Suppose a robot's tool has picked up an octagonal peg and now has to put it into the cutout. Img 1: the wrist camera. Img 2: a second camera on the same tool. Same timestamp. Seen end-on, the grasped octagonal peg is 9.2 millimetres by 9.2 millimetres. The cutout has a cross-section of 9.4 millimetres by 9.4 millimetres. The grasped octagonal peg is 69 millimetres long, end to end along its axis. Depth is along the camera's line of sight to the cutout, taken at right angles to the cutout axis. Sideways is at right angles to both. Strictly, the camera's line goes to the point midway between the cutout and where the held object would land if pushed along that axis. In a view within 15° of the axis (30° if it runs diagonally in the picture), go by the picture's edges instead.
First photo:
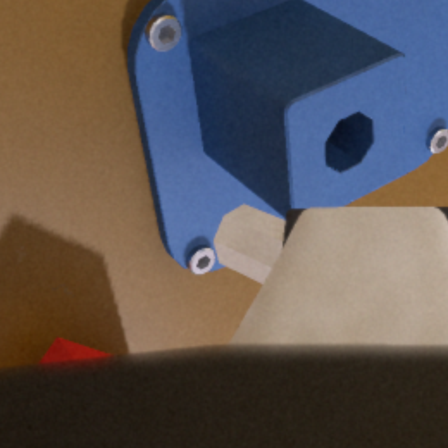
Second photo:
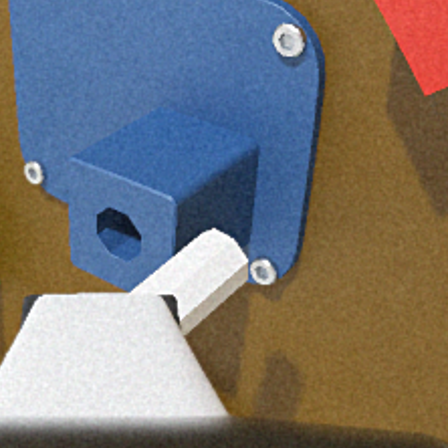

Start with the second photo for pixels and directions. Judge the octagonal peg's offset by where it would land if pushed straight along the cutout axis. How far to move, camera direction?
18.4 mm away from the camera.
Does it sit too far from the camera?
No.
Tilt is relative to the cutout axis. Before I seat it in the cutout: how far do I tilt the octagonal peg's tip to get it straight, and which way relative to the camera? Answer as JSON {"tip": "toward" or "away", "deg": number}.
{"tip": "away", "deg": 13.0}
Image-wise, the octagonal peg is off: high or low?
Low
